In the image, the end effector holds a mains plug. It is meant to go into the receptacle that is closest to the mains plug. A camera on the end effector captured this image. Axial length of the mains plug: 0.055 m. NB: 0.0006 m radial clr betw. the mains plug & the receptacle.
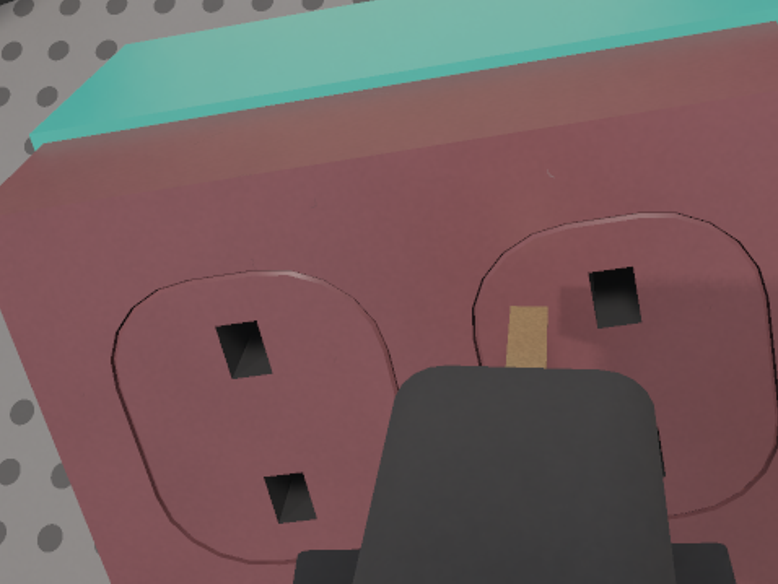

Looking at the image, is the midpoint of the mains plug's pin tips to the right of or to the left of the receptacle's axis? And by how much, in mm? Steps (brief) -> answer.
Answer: Leading end at [527, 413], receptacle at [628, 378]
Gap along the axis ≈ 6.8 mm
Pushed straight in, it lands at [528, 380]
Its miss has a component of 100.0 px to the left
Scale that way ≈ 8.52 px/mm
Offset = 100.0 / 8.52 = 11.7 mm
So: Left, 11.7 mm
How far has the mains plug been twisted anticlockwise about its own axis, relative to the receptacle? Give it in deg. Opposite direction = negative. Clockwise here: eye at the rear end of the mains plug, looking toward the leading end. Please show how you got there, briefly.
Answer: Across its leading end, its midline runs from [510, 412] to [545, 414]
Matched to the receptacle, that would run from [510, 415] to [545, 411]
So it's rolled about 10° clockwise
So: -10
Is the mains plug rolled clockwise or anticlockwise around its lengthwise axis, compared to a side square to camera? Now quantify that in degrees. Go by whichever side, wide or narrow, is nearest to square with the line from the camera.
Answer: Anticlockwise, 2°
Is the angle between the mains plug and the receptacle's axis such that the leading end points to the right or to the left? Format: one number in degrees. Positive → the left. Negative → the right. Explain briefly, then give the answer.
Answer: Leading end at [527, 413]
20 mm back along its center line: [522, 532]
If it were straight, that would be at [525, 532]
The difference has a component of 3.3 px to the left
At about 10.25 px/mm, that's 3.3 / 10.25 = 0.3 mm
Its rear end leans asin(0.3 / 20) = 1° that way, so its leading end points to the right
So: -1
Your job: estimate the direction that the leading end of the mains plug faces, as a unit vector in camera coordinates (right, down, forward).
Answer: [0.07, -0.41, 0.91]
